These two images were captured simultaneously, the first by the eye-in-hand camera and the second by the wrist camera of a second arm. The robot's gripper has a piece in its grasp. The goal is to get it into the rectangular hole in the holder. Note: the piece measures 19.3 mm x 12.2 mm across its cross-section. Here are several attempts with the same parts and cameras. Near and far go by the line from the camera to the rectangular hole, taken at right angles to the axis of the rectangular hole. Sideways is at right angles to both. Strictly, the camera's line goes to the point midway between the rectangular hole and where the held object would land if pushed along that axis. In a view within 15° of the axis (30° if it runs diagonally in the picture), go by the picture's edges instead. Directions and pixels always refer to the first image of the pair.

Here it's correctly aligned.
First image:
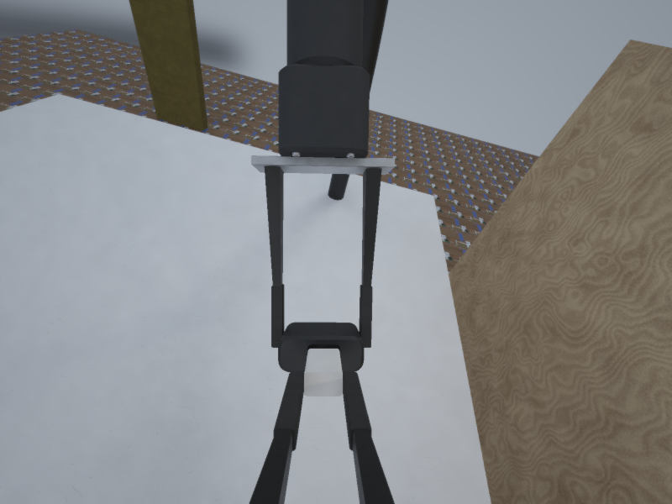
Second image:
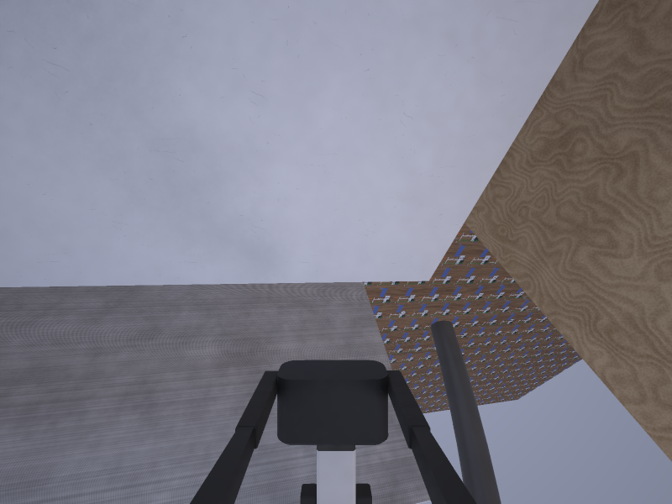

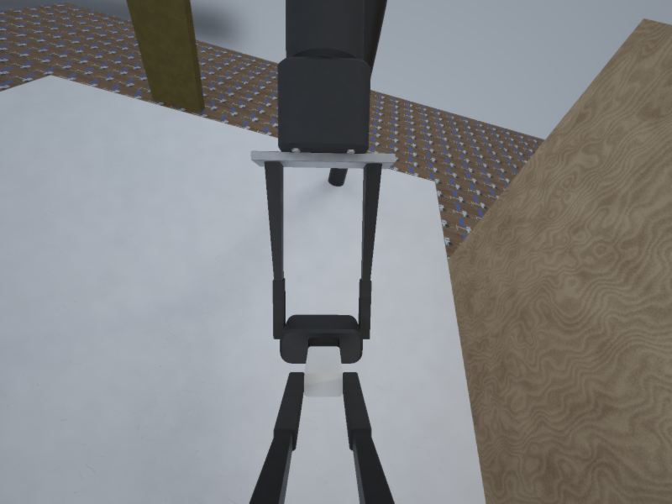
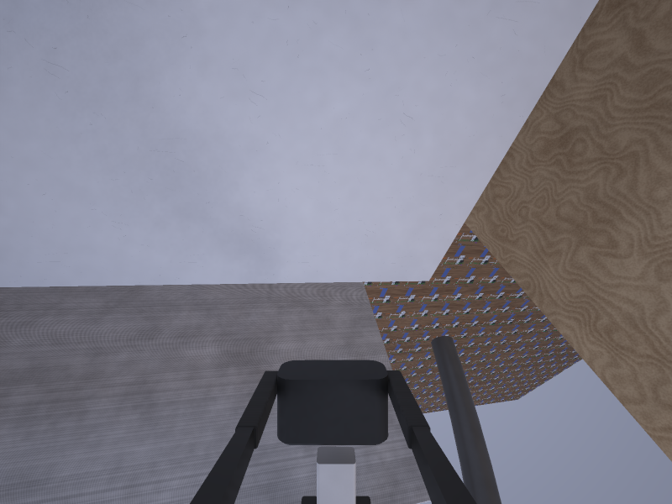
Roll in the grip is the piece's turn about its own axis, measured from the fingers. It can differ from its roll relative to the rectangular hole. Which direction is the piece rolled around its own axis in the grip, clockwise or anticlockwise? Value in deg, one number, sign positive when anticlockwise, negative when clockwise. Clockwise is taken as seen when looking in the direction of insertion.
0

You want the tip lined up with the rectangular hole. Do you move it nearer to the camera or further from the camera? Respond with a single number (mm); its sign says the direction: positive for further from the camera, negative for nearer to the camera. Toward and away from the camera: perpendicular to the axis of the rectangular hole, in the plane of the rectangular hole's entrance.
-0.3

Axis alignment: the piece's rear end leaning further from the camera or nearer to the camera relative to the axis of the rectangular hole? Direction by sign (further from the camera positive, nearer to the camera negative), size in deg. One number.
0
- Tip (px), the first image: (323, 356)
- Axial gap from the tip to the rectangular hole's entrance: 11.8 mm

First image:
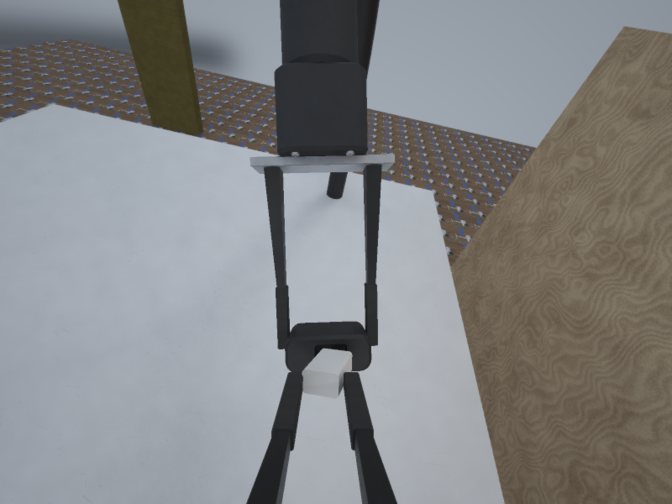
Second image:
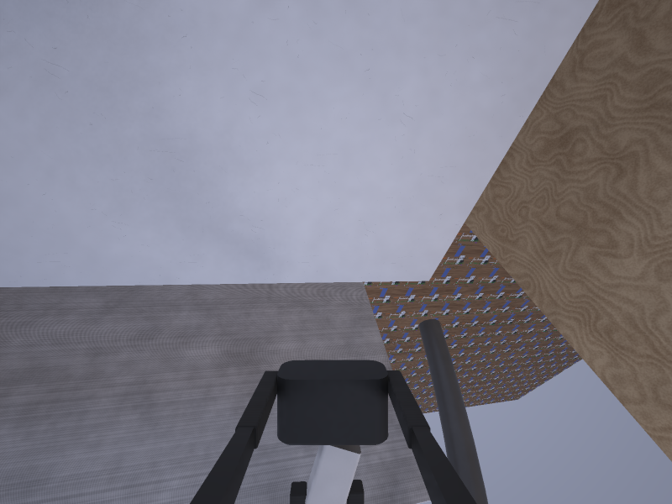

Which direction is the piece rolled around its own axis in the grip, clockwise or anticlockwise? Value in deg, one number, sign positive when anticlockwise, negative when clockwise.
0

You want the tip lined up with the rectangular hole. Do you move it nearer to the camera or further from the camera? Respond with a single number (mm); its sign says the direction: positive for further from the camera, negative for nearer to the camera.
-1.2

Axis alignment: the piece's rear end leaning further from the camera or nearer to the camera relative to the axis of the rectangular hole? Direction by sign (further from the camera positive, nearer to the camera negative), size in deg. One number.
-3
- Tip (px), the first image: (336, 359)
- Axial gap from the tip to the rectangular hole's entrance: 5.3 mm

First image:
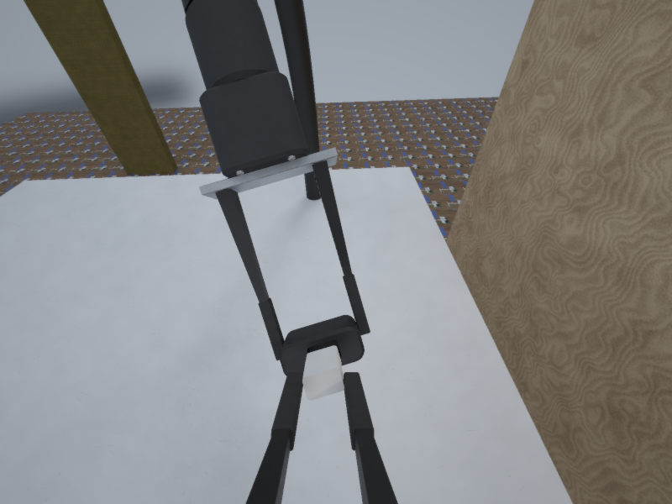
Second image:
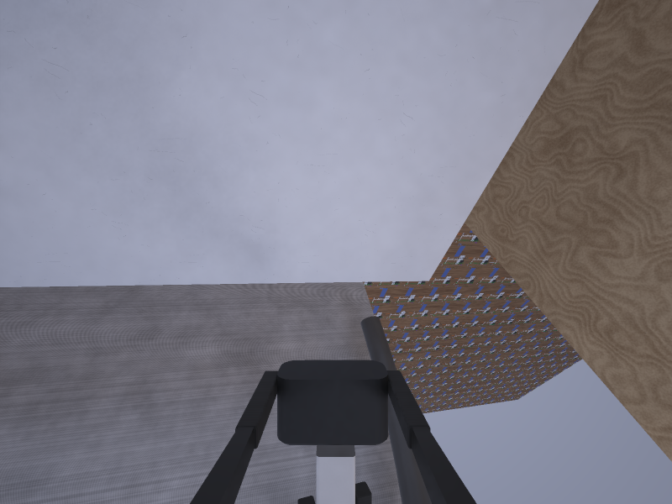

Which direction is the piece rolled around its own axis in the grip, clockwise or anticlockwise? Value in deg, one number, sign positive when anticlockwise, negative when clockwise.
17

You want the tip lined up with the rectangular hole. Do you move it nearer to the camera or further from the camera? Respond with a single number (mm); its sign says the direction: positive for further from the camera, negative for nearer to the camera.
-0.1

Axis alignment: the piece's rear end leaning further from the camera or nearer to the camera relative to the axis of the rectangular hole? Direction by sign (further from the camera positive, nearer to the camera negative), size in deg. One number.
0
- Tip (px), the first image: (323, 358)
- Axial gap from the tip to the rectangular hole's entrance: 8.2 mm

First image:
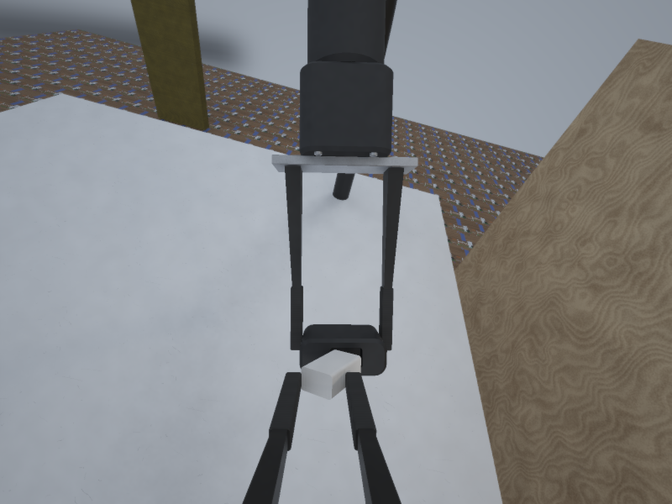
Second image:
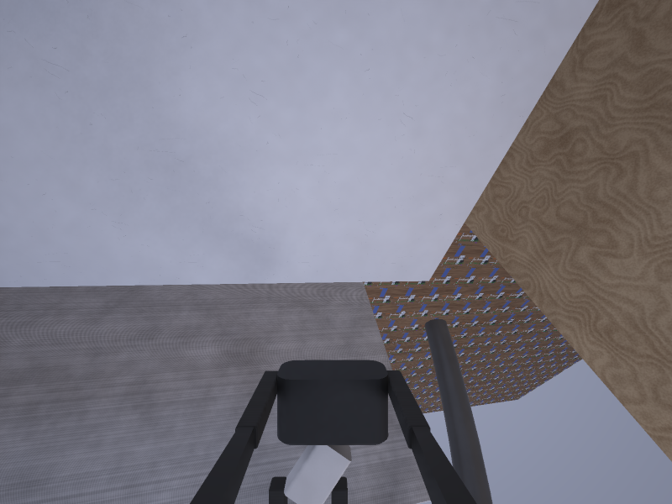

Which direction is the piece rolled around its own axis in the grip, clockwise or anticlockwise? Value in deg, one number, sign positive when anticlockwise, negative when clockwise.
-1

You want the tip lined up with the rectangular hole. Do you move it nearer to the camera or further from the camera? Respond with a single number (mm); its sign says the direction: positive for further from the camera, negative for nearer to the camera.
-0.3

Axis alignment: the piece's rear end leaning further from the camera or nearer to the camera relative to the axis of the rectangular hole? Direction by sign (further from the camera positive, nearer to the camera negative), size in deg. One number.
-9
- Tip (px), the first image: (346, 362)
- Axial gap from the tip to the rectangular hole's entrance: 5.7 mm

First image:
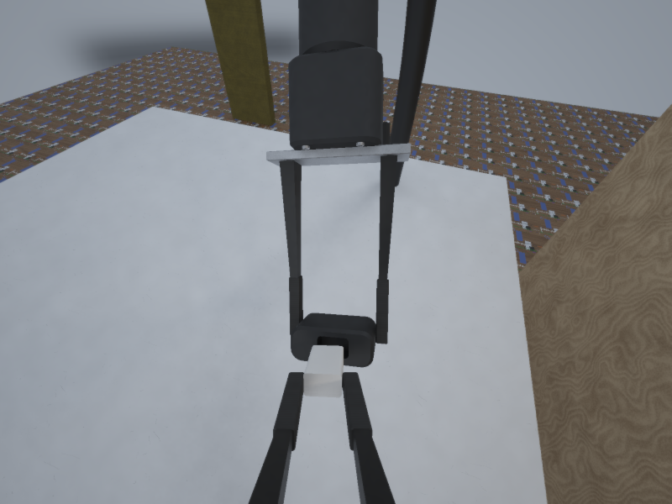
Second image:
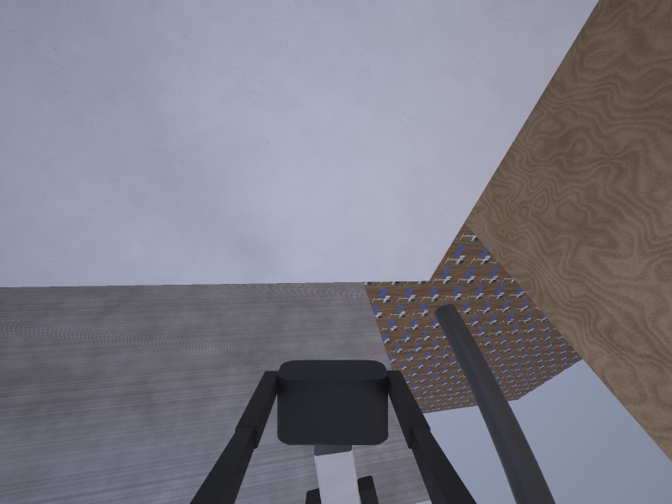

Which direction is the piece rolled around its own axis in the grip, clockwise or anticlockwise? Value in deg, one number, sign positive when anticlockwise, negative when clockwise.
1

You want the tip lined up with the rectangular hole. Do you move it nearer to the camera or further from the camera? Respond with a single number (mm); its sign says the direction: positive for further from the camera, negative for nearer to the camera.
-2.2
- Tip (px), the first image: (327, 355)
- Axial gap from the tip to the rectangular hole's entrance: 7.5 mm
